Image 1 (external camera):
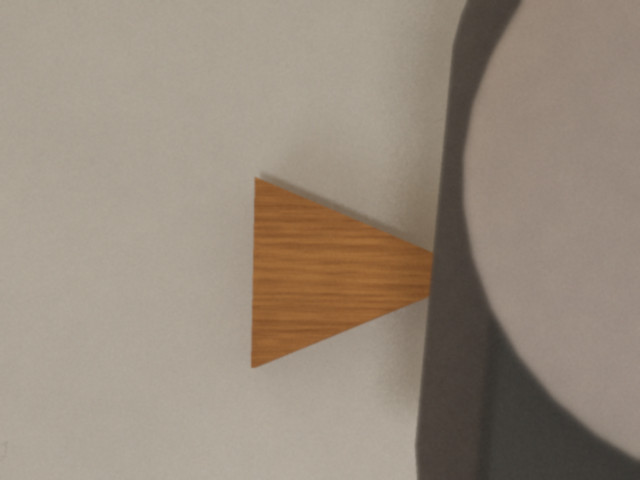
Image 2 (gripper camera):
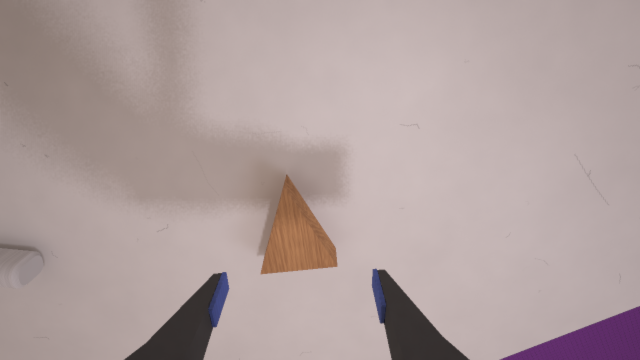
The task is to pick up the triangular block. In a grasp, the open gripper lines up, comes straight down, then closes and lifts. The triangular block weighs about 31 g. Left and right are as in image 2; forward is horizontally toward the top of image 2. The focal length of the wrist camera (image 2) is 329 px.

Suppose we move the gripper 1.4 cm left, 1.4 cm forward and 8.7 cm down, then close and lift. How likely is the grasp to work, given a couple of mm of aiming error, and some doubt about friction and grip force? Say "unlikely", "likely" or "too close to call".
too close to call

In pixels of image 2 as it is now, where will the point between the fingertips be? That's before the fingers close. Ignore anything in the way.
[285, 178]
